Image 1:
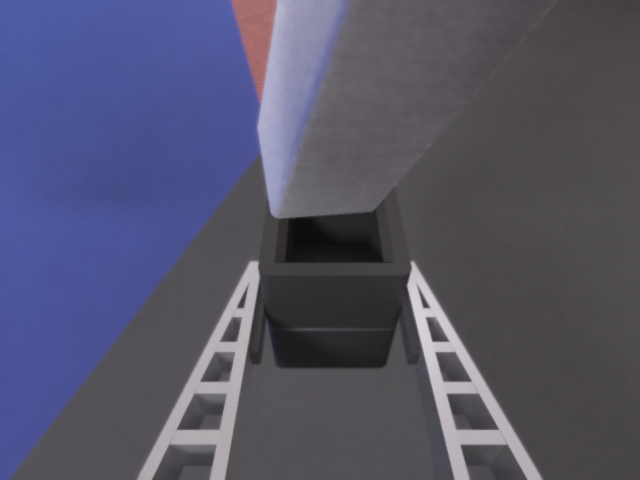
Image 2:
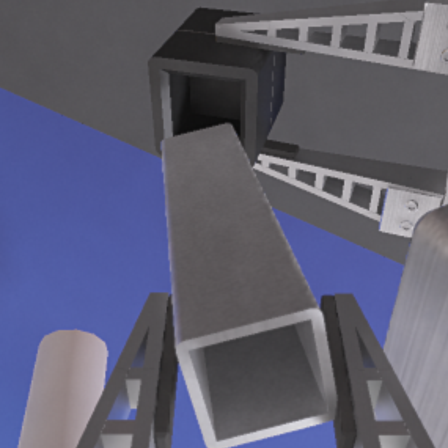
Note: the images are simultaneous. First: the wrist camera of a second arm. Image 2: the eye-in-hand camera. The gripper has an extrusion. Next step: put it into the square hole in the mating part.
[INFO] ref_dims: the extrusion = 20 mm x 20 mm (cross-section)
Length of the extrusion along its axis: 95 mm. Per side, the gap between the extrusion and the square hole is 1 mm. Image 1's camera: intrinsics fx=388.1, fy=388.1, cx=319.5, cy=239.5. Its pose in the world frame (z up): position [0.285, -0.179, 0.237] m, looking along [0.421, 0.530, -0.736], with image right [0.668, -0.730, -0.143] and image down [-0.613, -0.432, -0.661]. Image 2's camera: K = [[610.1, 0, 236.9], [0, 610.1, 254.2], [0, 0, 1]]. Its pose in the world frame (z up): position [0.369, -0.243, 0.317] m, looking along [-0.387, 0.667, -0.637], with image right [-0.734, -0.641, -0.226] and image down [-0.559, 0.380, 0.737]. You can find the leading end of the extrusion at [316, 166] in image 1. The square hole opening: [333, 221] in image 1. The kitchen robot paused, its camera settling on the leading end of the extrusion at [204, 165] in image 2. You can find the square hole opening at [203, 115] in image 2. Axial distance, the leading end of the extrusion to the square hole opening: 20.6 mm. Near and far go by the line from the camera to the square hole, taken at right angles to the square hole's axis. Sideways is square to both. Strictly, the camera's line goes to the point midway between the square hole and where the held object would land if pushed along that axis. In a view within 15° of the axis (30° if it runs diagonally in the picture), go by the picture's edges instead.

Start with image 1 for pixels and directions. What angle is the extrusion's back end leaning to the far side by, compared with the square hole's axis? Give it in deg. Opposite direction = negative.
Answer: -23
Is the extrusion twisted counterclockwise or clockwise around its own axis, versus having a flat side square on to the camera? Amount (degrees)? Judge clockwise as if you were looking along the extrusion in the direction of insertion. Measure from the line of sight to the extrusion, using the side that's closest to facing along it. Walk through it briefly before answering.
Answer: Across its tip, its midline runs from [263, 168] to [365, 164]
Square to the camera, that would run from [267, 143] to [364, 188]
So it's rolled about 31° counterclockwise
Answer: counterclockwise, 31°
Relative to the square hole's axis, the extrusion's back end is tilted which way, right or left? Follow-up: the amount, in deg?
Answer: right, 15°
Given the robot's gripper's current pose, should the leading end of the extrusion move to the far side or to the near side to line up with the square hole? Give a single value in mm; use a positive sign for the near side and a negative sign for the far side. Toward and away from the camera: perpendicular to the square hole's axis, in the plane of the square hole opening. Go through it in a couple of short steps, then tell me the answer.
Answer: Image 1: tip at [316, 166], square hole at [333, 221]
Image 2: tip at [204, 165], square hole at [203, 115]
Let g be the gap along the axis, d the offset away from image 1's camera, and s the offset to the right in image 1
s ≈ -3.6 mm
In image 1 it looks 10.2 mm out along the axis: 0.73 g + 0.68 d + 0.02 s = 10.2
In image 2 it looks 7.8 mm across the axis (right is positive): -0.87 d - 0.49 s = 7.8
Solving: g = 20.5 mm, d = -6.9 mm
Answer: -6.9
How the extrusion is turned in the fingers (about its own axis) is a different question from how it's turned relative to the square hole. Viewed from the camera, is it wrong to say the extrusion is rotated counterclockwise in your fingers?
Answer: No
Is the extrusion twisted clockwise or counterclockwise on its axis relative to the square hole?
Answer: counterclockwise
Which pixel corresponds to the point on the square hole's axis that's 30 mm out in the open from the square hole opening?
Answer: [337, 101]
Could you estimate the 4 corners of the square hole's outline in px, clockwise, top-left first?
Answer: [289, 192], [374, 192], [384, 256], [284, 256]
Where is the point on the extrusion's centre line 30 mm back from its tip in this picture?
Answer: [376, 33]
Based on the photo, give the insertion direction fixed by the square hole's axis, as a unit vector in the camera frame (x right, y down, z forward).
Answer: [0.00, 0.69, 0.72]
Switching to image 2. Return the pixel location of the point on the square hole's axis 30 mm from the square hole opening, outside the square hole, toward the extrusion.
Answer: [168, 168]
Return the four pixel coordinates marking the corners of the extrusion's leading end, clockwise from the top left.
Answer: [159, 139], [231, 122], [246, 189], [178, 206]
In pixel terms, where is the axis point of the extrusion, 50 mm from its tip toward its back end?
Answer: [224, 243]
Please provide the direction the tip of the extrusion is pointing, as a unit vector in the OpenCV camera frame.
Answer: [-0.13, -0.45, 0.89]
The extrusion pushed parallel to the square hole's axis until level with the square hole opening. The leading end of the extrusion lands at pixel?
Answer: [225, 129]
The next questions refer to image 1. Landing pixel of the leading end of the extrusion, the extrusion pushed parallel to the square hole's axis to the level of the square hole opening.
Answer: [317, 242]
